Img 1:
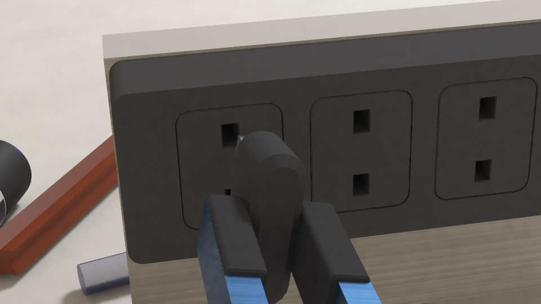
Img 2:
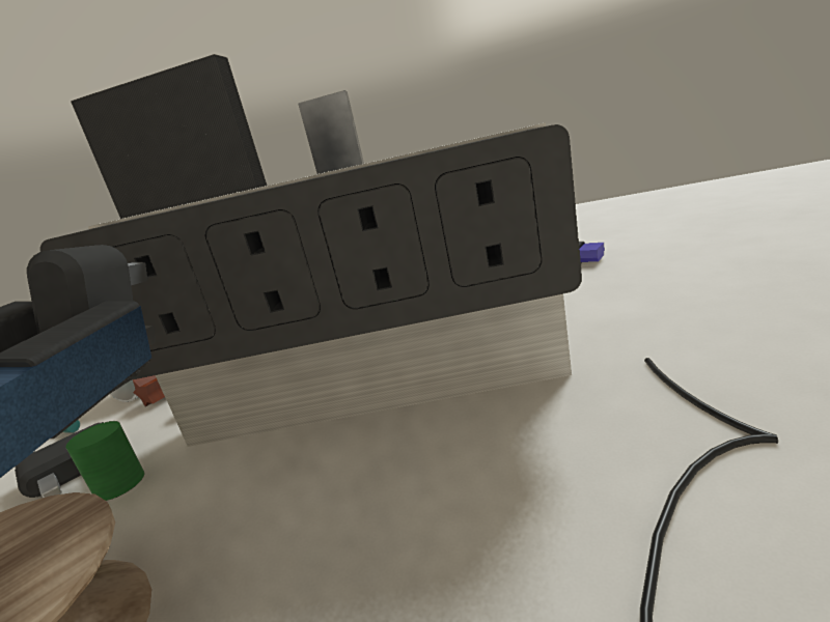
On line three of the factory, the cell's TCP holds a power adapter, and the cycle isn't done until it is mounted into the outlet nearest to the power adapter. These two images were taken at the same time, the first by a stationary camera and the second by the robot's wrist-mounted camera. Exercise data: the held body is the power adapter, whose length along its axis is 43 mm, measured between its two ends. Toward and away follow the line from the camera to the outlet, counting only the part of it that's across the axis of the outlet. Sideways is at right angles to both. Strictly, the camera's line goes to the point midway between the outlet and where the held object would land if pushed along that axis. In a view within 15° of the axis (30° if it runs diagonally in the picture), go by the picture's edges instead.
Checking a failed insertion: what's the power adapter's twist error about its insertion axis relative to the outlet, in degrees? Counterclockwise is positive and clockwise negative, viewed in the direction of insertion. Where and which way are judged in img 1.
-12°
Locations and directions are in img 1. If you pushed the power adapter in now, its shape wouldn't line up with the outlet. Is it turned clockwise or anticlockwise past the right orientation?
It's turned clockwise past it.
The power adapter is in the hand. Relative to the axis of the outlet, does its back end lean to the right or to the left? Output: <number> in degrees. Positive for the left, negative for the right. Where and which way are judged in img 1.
-6
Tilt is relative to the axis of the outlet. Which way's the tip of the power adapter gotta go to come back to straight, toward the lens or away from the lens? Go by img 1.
Toward
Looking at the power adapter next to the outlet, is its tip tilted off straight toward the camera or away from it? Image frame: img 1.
Its tip is tilted off away from the camera.
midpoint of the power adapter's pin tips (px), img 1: x=237, y=180
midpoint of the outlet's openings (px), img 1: x=232, y=168
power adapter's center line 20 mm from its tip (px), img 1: x=253, y=204
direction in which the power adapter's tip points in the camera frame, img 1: [-0.25, -0.30, 0.92]
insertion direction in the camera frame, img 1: [-0.18, -0.42, 0.89]
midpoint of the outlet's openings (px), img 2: x=157, y=295
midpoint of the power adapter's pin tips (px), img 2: x=145, y=303
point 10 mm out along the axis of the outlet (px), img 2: x=142, y=304
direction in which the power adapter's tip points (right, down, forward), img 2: [-0.05, -0.22, 0.97]
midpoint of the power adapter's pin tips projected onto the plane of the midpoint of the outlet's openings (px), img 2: x=158, y=295
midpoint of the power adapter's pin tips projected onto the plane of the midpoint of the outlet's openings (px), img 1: x=233, y=168
